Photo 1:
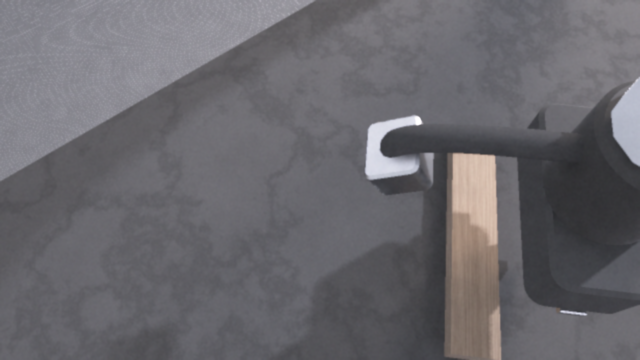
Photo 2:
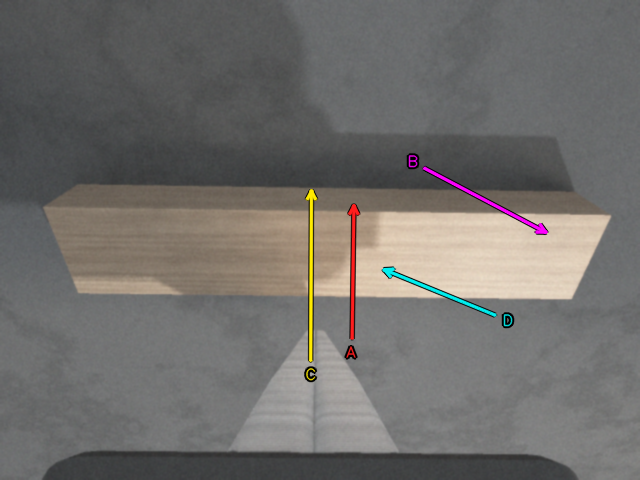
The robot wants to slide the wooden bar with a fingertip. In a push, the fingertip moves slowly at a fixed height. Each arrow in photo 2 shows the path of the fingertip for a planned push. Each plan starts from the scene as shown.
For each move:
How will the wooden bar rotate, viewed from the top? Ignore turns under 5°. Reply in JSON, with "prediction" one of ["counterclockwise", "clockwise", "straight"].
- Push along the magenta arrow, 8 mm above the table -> {"prediction": "clockwise"}
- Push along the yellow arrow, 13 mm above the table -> {"prediction": "clockwise"}
